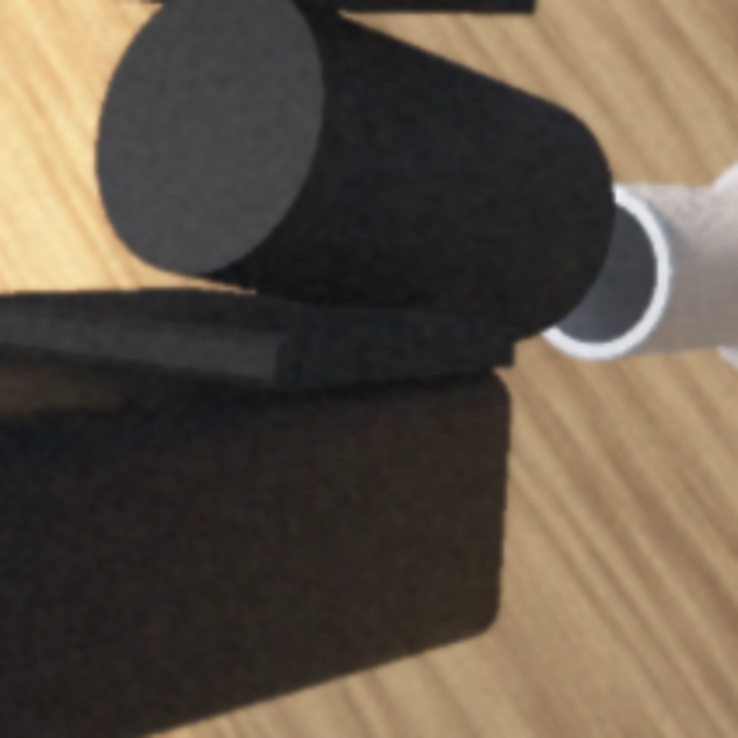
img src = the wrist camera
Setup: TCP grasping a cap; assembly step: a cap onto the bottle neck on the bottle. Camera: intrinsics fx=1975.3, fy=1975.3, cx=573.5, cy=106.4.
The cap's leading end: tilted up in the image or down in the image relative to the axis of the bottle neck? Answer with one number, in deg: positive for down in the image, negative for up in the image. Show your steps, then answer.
Leading end at (511, 220)
20 mm back along its center line: (287, 149)
If it were straight, that would be at (296, 216)
The difference has a component of 67.2 px up in the image
At about 19.96 px/mm, that's 67.2 / 19.96 = 3.4 mm
Its tail end leans asin(3.4 / 20) = 10° that way, so its leading end points down in the image
Final answer: 10
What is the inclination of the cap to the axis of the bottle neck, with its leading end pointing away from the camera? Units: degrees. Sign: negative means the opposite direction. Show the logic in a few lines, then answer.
If it were straight, the cap would be seen about 33° from end-on
It's seen about 36° from end-on
Its tail end leans 36 - 33 = 3° away from the camera, so its leading end points towards the camera
Final answer: -3
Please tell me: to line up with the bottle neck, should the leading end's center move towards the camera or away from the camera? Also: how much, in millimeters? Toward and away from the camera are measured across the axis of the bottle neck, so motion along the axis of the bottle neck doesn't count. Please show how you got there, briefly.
Leading end at (511, 220), bottle neck at (593, 270)
Gap along the axis ≈ 9.7 mm
Pushed straight on, it lands at (594, 221)
Its miss has a component of 1.7 px towards the camera
Scale that way ≈ 13.78 px/mm
Offset = 1.7 / 13.78 = 0.1 mm
Final answer: away, 0.1 mm
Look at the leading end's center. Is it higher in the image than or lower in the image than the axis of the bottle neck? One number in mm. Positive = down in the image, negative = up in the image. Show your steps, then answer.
Leading end at (511, 220), bottle neck at (593, 270)
Gap along the axis ≈ 9.7 mm
Pushed straight on, it lands at (594, 221)
Its miss has a component of 49.1 px up in the image
Scale that way ≈ 15.98 px/mm
Offset = 49.1 / 15.98 = 3.1 mm
Final answer: -3.1
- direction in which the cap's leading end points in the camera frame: [0.54, 0.22, 0.81]
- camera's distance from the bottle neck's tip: 12.4 cm
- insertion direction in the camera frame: [0.51, 0.06, 0.86]
